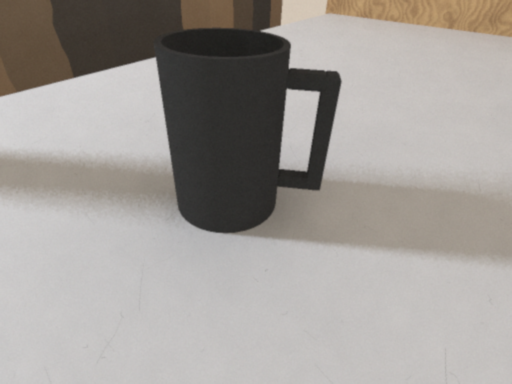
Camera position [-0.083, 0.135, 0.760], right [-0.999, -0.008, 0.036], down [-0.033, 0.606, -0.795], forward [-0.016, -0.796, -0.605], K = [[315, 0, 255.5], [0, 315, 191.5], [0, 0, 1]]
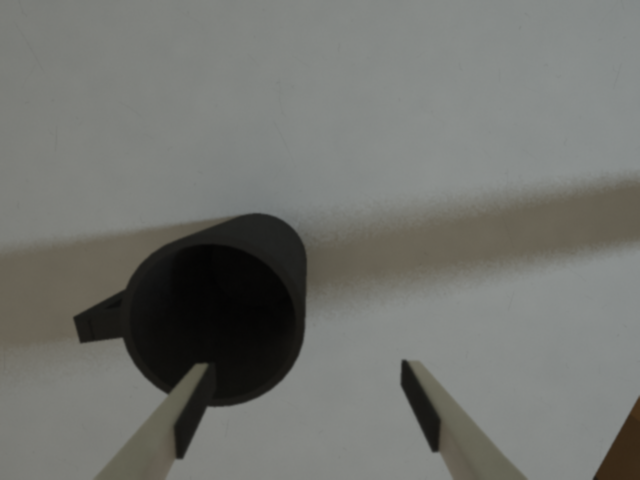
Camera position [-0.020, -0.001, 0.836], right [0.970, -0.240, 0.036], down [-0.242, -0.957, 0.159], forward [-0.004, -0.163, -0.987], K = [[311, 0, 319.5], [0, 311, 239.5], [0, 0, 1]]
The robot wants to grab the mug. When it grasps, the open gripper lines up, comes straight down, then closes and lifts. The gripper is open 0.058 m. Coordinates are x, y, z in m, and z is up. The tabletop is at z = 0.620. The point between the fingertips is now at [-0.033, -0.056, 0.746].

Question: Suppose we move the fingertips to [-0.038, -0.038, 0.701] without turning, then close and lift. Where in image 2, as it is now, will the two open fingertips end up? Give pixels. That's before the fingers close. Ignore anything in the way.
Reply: [223, 283] and [353, 282]

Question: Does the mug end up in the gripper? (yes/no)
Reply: yes

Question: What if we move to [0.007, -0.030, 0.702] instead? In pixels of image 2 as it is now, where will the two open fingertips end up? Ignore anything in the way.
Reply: [317, 241] and [448, 240]

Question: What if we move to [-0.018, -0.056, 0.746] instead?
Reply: [264, 362] and [447, 359]

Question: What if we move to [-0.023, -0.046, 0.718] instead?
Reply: [255, 303] and [400, 302]

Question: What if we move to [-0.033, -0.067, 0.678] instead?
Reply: [259, 318] and [367, 317]

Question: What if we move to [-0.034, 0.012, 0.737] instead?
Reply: [158, 160] and [348, 161]

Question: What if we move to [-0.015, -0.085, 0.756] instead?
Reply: [297, 467] and [490, 461]

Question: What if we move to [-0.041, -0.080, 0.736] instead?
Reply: [223, 424] and [386, 420]
